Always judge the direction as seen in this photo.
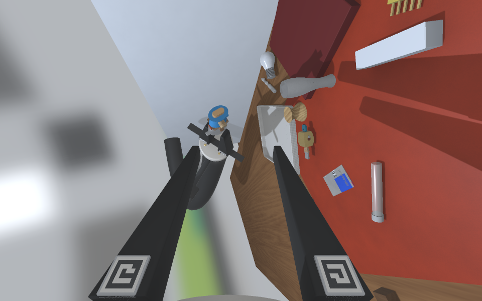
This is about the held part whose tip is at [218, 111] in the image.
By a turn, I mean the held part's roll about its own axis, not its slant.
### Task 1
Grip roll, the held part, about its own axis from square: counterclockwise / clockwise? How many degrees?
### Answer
Clockwise, 26°

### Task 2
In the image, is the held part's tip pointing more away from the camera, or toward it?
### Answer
Toward
